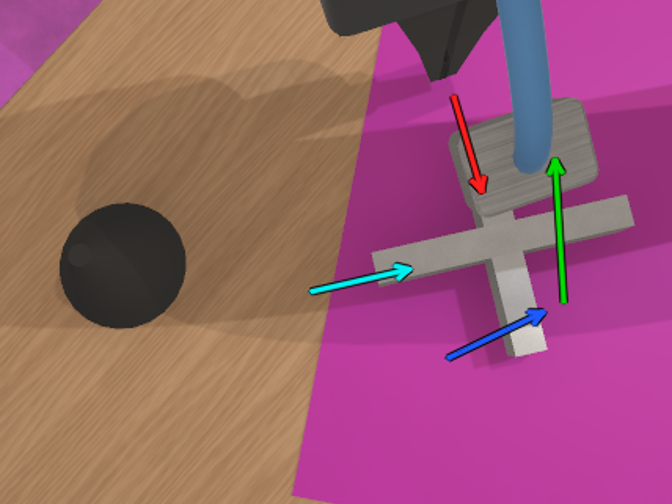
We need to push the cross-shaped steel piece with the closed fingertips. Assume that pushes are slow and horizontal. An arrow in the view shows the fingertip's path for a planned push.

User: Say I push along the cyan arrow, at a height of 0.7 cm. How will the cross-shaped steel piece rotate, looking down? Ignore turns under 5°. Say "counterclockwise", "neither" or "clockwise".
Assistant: neither
